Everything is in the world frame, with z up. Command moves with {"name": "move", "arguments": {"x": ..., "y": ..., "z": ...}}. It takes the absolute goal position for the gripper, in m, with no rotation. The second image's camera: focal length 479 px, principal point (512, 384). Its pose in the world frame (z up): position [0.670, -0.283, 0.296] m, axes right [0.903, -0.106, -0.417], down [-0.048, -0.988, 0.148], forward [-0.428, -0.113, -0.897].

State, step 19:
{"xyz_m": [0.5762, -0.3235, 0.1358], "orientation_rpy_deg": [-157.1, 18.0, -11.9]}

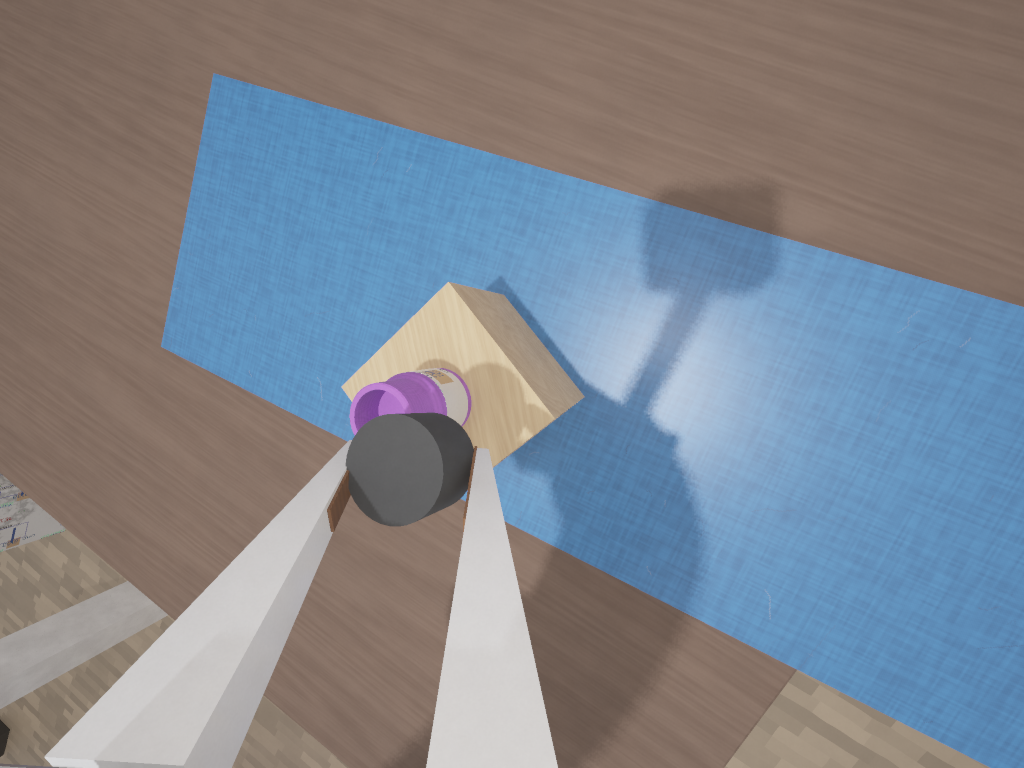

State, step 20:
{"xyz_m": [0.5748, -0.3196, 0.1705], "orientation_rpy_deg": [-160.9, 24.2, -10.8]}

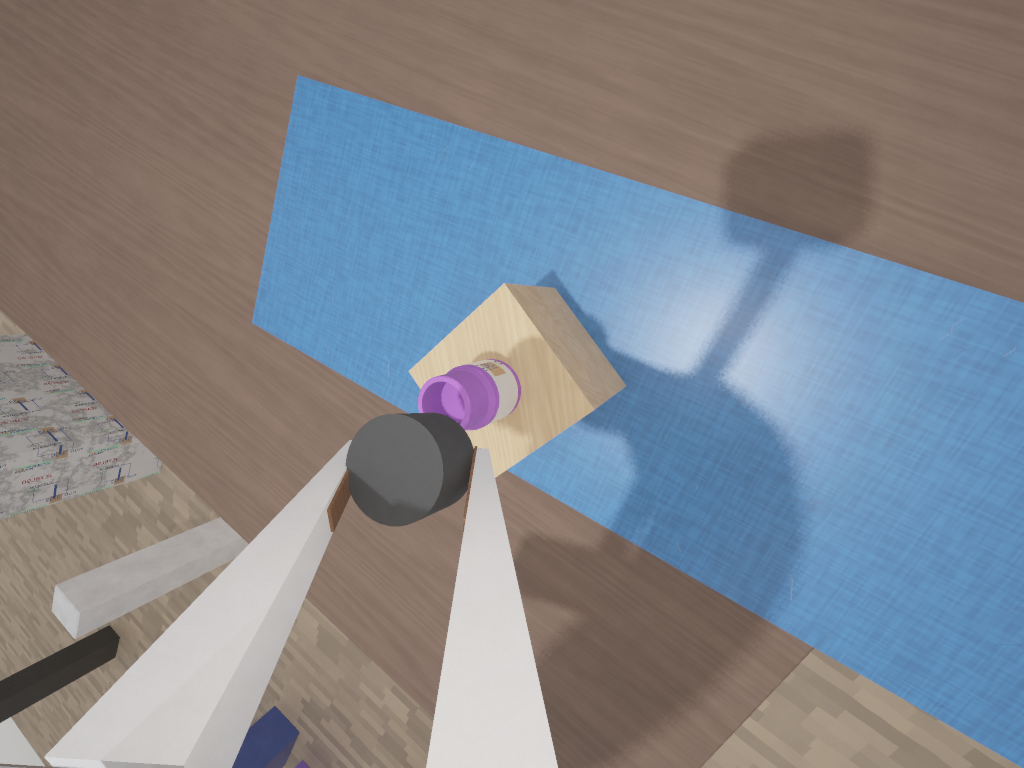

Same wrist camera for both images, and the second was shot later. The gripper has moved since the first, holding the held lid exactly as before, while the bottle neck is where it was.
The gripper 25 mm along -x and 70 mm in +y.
{"name": "move", "arguments": {"x": 0.5498, "y": -0.2496, "z": 0.1705}}
